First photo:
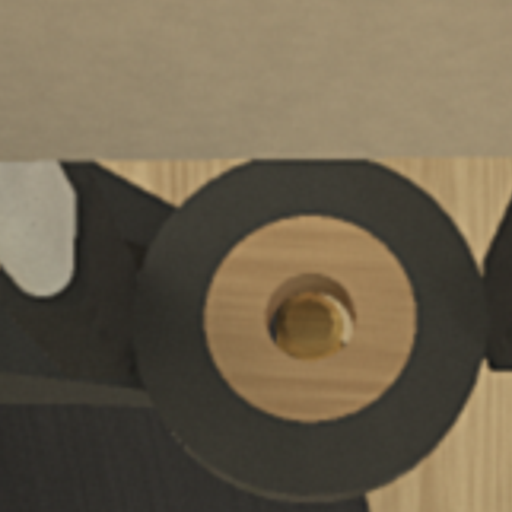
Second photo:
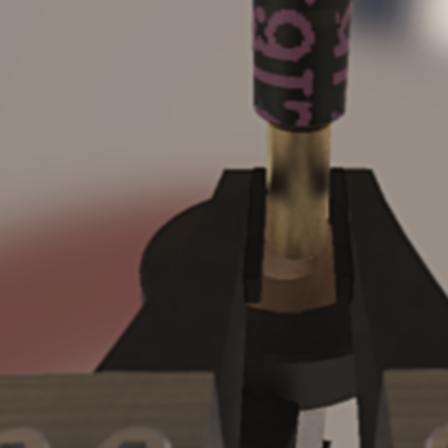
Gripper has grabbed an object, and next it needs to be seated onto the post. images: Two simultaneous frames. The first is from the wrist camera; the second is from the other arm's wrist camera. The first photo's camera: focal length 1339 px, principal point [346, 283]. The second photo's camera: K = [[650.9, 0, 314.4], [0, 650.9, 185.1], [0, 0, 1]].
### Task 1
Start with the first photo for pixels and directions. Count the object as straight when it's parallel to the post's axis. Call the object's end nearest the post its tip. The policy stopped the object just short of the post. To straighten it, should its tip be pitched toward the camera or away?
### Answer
Its tip should be pitched toward the camera.
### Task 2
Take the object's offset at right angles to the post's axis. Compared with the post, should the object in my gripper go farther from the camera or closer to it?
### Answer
It should go farther from the camera.
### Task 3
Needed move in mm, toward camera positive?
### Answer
-2.4 mm
